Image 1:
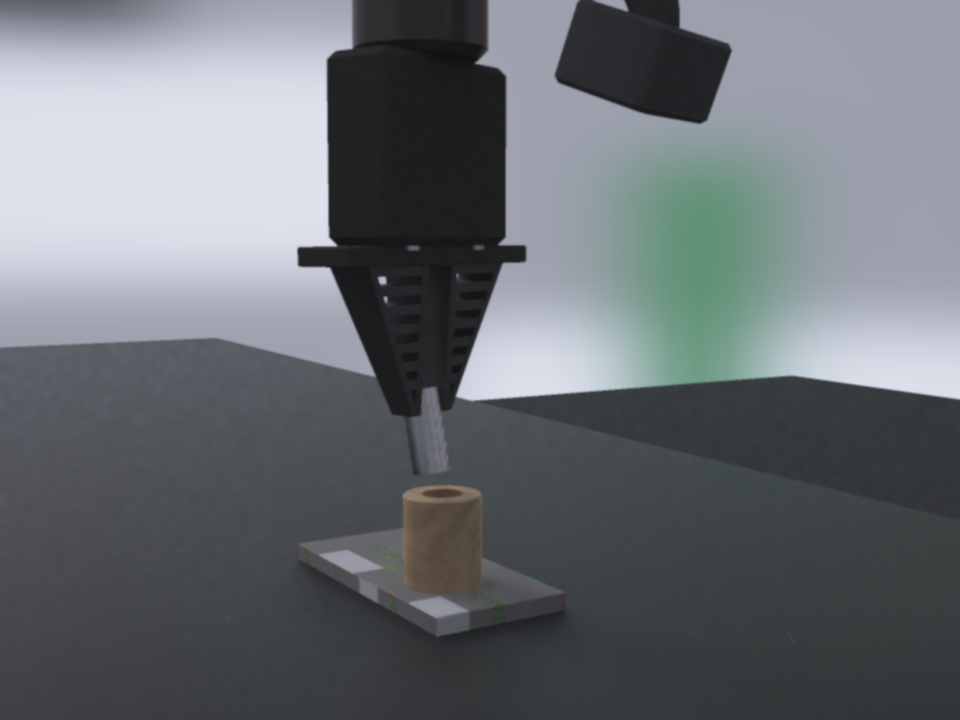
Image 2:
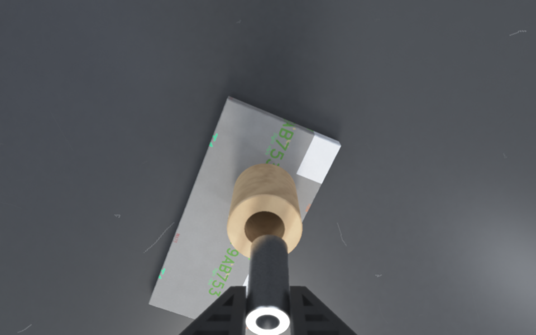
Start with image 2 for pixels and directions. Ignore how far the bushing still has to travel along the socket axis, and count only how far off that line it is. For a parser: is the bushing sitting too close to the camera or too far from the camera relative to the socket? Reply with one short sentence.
It is too far from the camera.

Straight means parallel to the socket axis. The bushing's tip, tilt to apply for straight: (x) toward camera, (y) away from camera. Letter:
y

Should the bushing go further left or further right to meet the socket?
left
